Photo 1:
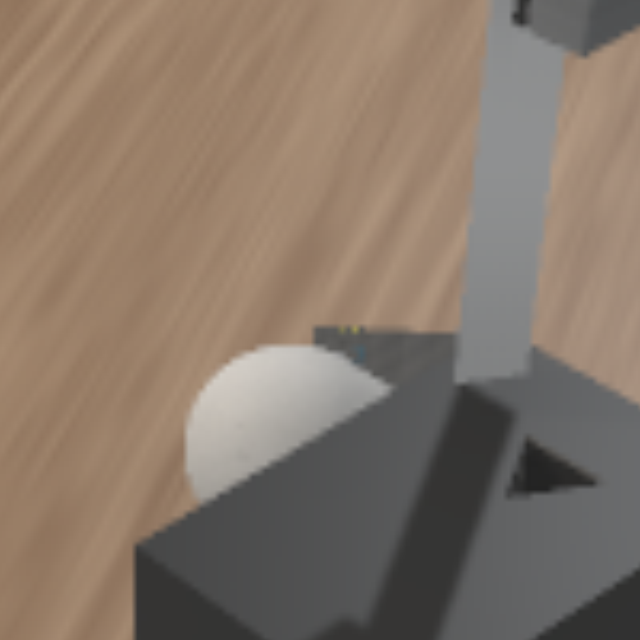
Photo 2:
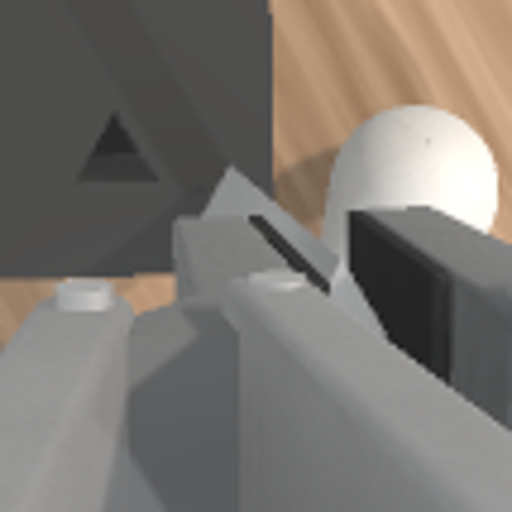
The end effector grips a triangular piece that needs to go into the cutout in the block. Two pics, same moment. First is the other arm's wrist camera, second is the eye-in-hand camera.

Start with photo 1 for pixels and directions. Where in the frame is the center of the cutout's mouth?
(546, 471)
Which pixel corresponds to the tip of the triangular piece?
(483, 366)
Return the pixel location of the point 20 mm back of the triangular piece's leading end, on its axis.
(497, 233)
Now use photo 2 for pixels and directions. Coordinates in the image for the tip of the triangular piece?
(230, 201)
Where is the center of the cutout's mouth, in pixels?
(115, 157)
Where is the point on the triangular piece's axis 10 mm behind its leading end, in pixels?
(241, 212)
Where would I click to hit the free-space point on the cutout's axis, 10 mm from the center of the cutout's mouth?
(120, 166)
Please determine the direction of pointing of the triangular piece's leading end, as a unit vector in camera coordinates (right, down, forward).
[-0.01, -0.03, 1.00]
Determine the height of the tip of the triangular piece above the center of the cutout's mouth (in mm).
3.3
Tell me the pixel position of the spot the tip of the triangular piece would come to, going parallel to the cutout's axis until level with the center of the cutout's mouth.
(227, 197)
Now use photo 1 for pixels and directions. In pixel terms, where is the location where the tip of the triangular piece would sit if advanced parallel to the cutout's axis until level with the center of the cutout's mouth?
(481, 387)
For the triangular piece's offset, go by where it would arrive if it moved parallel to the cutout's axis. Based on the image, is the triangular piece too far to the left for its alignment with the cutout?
Yes
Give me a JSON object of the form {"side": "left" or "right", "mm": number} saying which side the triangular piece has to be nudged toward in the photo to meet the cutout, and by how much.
{"side": "right", "mm": 9.2}
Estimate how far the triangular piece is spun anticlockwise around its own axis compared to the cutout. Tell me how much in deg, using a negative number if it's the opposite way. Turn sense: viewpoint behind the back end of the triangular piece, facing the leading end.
0
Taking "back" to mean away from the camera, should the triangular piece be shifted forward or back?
forward
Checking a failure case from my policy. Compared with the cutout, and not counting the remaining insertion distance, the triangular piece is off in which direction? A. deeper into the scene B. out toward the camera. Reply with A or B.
A
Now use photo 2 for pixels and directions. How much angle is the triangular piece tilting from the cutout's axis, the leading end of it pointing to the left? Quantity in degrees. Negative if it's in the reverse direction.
0
